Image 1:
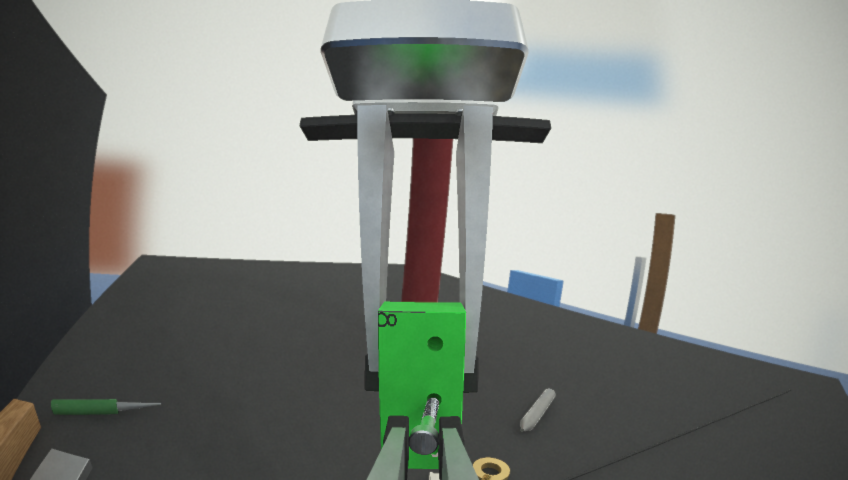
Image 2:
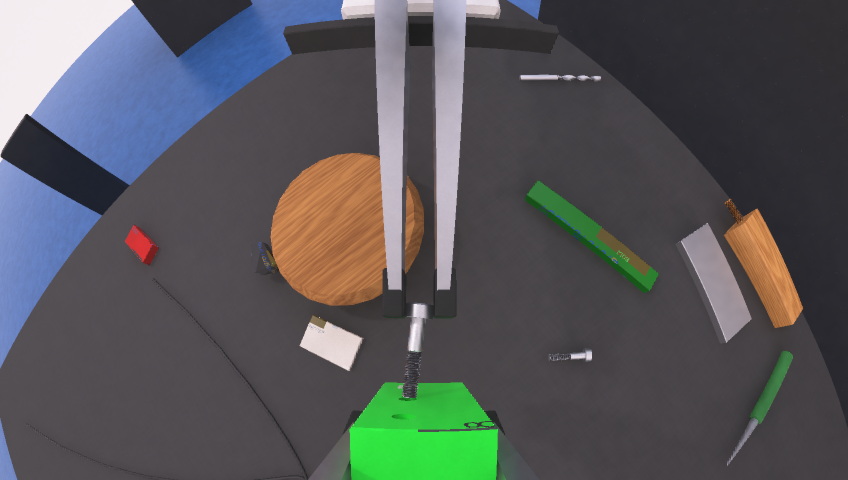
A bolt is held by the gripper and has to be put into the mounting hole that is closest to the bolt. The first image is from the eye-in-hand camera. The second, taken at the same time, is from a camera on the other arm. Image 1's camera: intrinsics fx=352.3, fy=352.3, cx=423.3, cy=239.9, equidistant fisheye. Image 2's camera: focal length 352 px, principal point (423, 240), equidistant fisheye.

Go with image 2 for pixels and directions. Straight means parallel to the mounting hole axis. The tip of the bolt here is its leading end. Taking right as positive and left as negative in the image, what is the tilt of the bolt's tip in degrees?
-6.7°

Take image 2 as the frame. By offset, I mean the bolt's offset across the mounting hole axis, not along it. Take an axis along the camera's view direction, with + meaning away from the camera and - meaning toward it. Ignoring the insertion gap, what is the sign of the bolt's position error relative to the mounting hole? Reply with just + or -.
+

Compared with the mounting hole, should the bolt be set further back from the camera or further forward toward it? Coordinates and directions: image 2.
Further forward
